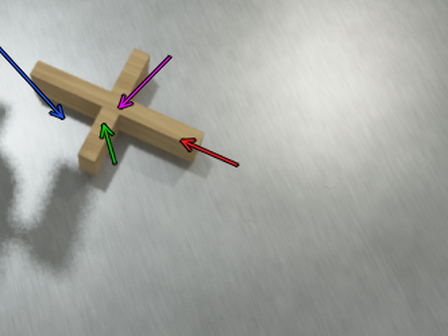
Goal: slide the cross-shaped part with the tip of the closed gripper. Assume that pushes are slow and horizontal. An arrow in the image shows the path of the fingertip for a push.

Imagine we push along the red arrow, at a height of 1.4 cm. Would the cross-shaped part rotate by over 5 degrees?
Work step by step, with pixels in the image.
The push goes from (236, 164) to (182, 140).
In the image, it goes mostly left.
The center of mass is at (115, 111).
The push's line passes through the center of mass.
Pushing left, through the center of mass, slides it with almost no turn.
Answer: No.
